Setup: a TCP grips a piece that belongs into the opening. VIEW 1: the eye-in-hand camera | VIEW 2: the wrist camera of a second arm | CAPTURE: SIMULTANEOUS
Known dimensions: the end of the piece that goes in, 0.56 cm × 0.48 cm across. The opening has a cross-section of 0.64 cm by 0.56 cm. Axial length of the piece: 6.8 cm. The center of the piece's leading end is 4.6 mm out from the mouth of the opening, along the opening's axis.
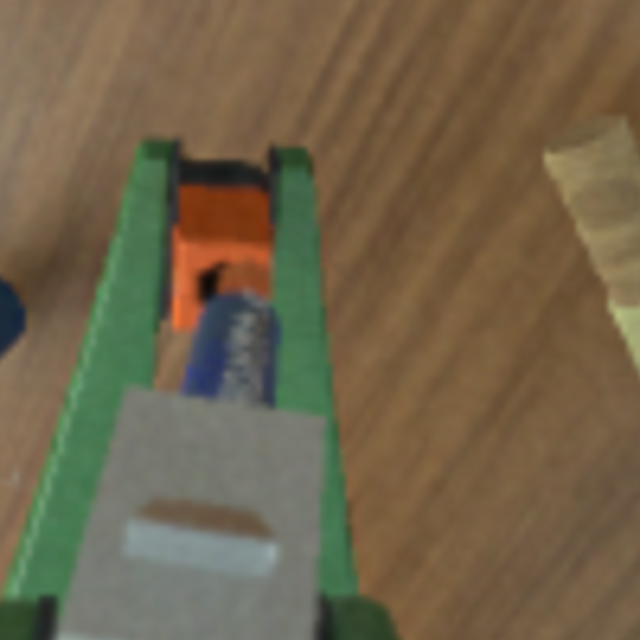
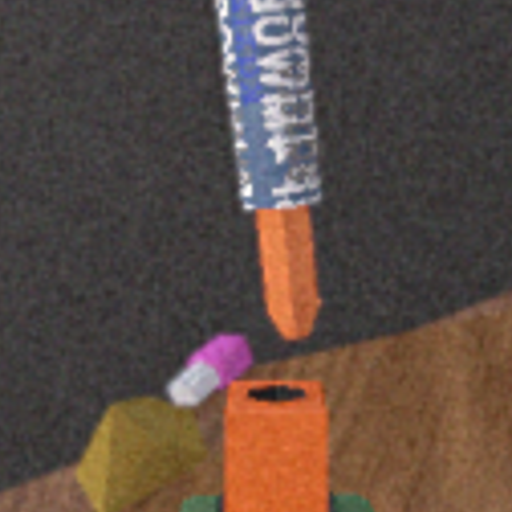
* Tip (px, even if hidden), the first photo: x=248, y=270
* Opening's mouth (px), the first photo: x=223, y=288
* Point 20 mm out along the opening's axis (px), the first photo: x=228, y=387
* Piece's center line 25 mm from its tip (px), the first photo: x=227, y=398
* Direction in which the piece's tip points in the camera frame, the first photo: [0.10, -0.34, 0.93]
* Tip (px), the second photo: x=296, y=334
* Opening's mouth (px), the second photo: x=276, y=393
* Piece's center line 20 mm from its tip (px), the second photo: x=274, y=131
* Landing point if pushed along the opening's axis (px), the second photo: x=296, y=381
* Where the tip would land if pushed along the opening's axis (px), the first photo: x=246, y=250

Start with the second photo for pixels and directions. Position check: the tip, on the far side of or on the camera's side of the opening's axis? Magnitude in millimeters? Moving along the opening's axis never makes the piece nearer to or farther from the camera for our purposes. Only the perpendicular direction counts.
4.3 mm to the far side

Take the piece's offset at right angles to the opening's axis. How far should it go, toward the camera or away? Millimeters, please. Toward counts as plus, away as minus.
+4.3 mm

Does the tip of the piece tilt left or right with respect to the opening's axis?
Right

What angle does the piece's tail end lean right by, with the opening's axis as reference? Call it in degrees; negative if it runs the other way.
-6

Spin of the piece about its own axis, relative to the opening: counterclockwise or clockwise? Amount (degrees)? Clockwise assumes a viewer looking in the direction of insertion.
Can't tell exactly from this view: somewhere between 26° clockwise and 4° counterclockwise. I'd look again from closer, or from another side.

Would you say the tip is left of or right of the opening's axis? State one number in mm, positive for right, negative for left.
2.0

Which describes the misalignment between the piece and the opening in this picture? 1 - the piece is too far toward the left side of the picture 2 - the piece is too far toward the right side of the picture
2
